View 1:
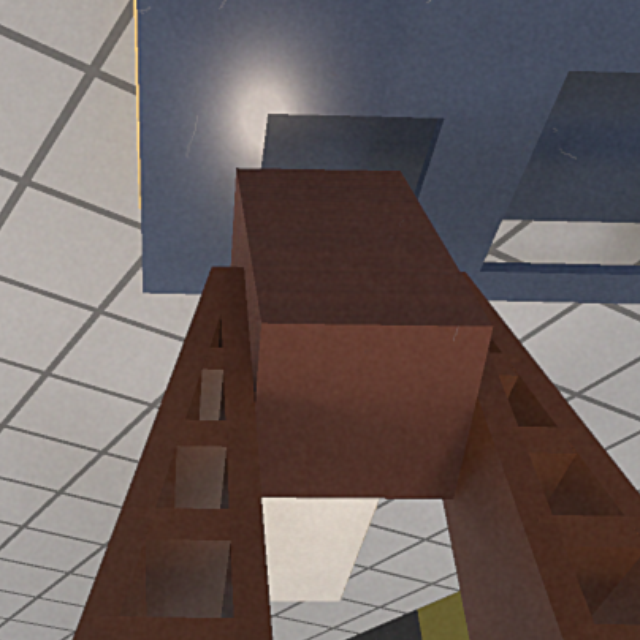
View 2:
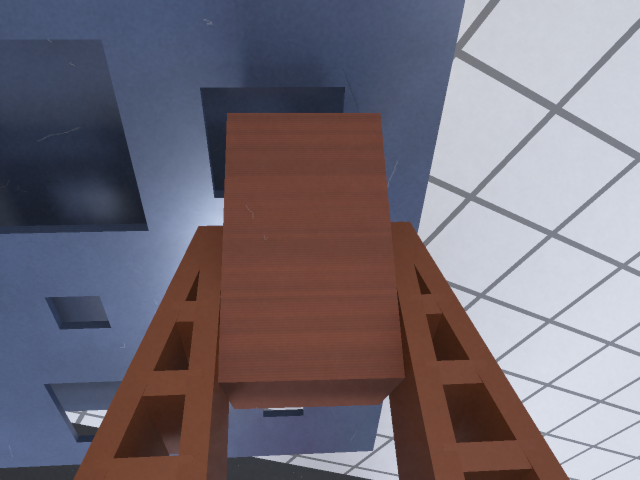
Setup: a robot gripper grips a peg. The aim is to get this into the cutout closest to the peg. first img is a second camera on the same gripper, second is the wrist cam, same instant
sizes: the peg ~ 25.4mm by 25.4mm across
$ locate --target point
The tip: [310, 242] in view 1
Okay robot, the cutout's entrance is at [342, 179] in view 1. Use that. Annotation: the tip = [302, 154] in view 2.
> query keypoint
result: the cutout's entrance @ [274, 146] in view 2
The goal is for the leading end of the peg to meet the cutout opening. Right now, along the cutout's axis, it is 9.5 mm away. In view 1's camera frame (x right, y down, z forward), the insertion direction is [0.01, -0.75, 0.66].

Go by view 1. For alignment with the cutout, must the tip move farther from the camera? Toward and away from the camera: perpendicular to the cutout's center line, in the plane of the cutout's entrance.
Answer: No
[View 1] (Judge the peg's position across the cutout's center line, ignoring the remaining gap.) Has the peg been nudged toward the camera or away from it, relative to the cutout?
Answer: Away from it
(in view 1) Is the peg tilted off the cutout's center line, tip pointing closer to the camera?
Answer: No
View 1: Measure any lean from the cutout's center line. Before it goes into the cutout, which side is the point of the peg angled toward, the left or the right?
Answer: It's angled toward the left.
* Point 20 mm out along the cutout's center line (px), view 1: [356, 273]
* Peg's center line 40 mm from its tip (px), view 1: [357, 396]
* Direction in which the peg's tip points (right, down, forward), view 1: [-0.01, -0.47, 0.88]
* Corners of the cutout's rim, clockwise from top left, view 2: [199, 87], [345, 86], [337, 195], [214, 198]
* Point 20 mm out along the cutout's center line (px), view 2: [275, 213]
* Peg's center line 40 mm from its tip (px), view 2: [308, 370]
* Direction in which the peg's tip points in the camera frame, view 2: [-0.04, -0.92, 0.40]
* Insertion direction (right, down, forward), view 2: [-0.06, -0.71, 0.70]
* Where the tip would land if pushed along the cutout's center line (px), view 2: [300, 124]
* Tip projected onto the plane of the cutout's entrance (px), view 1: [306, 200]
